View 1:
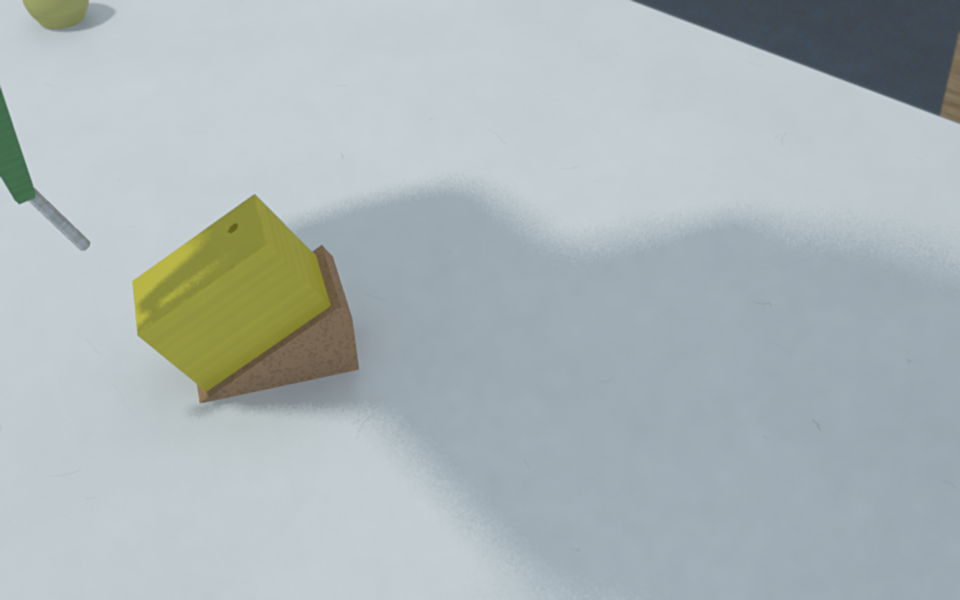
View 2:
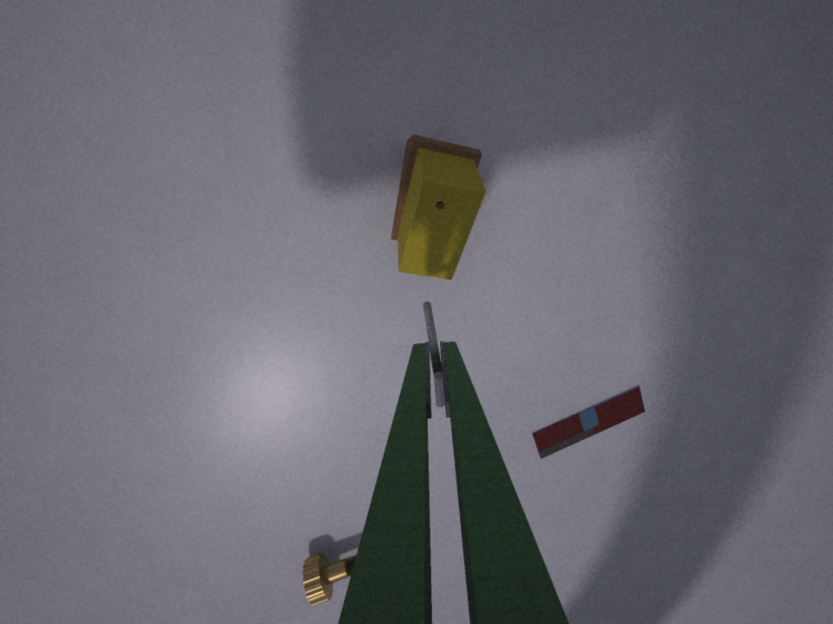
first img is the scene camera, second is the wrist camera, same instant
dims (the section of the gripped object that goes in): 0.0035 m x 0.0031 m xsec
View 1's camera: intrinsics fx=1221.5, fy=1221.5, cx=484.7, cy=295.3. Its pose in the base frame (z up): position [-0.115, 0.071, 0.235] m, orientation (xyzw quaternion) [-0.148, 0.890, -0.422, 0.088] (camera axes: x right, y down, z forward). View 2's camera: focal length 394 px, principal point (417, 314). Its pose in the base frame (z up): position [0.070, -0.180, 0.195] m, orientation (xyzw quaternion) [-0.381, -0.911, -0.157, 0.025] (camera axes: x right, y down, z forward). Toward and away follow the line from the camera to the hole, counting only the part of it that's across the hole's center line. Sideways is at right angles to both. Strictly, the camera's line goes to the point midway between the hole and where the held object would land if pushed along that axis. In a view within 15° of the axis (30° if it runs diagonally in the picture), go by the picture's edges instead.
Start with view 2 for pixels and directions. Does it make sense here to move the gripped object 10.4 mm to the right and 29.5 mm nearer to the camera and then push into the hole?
No. Tilt the gripped object's back end 2° to the left and 3° further from the camera, pivoting on its tip. Twist it 18° clockwise, as seen from its back end. Then make that move, and guide it straight in.
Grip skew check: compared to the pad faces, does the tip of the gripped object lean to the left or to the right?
left
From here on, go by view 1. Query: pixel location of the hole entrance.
(233, 228)
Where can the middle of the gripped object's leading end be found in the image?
(86, 246)
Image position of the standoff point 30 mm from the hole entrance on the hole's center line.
(158, 155)
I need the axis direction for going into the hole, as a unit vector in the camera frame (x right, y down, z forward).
[0.50, 0.58, 0.64]
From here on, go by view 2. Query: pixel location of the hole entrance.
(440, 205)
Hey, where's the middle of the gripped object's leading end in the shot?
(426, 304)
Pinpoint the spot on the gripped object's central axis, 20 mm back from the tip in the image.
(432, 339)
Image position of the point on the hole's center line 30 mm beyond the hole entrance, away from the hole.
(448, 251)
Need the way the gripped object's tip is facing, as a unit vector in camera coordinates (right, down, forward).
[-0.08, -0.66, 0.75]
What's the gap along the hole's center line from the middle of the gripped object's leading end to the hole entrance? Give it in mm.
21.9 mm
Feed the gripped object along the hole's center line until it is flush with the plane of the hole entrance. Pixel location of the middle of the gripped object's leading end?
(423, 269)
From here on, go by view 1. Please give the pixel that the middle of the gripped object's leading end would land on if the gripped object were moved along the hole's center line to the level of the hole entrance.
(143, 295)
